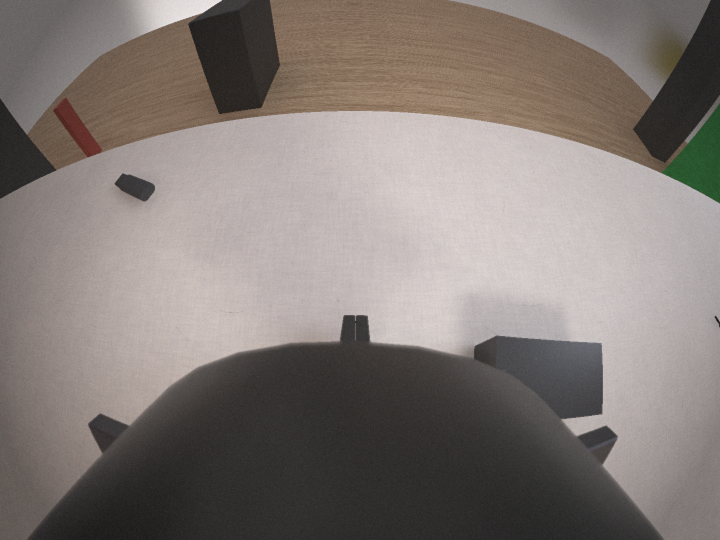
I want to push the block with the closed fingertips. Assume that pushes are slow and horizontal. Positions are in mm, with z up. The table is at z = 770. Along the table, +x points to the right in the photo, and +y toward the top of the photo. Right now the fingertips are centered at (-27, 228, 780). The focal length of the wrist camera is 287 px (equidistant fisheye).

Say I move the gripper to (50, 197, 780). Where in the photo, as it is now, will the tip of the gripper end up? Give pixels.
(516, 392)

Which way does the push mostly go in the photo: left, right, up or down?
right

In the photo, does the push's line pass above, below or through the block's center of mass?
Below it

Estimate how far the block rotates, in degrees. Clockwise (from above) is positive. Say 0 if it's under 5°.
-10

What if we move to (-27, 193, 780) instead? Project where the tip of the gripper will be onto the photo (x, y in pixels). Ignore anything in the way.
(354, 413)

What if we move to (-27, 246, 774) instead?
(354, 301)

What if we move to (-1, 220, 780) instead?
(414, 353)

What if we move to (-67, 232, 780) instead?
(268, 324)

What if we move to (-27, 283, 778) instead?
(355, 231)

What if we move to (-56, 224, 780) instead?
(291, 343)
